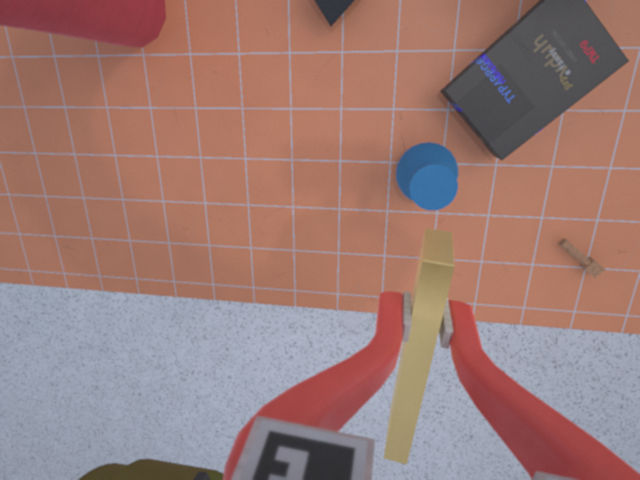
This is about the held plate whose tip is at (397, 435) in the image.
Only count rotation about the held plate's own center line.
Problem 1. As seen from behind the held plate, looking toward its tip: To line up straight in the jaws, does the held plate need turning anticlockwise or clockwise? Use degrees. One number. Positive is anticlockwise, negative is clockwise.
+4
